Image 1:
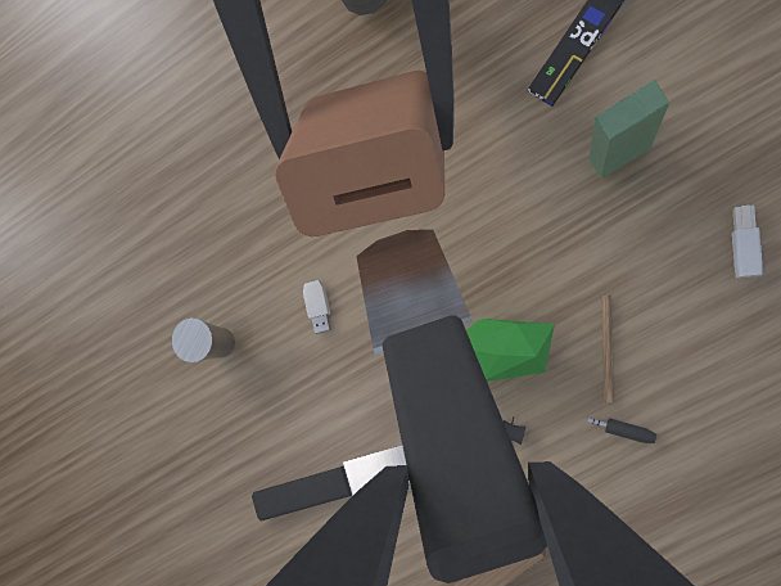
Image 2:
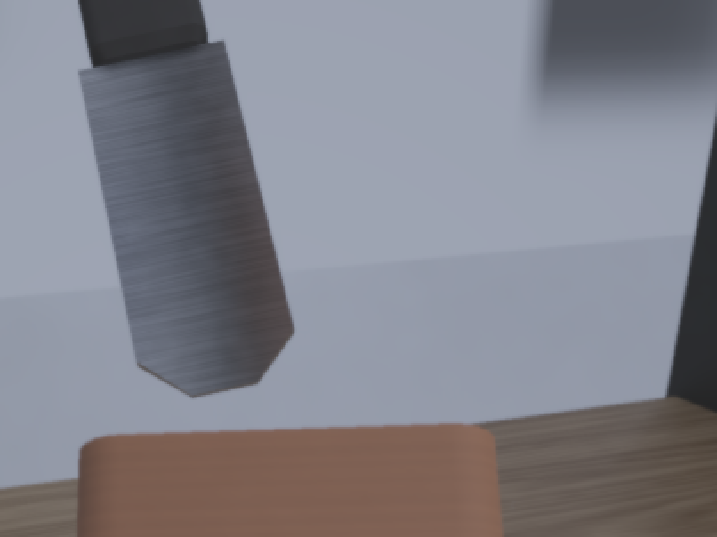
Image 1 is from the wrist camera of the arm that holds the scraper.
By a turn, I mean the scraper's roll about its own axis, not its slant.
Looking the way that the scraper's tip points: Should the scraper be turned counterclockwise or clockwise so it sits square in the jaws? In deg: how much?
12° clockwise

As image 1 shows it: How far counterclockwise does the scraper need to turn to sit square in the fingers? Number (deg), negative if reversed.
-12

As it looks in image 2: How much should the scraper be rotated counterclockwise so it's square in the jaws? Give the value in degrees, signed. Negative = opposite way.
+12

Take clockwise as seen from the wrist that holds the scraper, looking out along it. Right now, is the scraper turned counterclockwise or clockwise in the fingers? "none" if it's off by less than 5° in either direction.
Counterclockwise
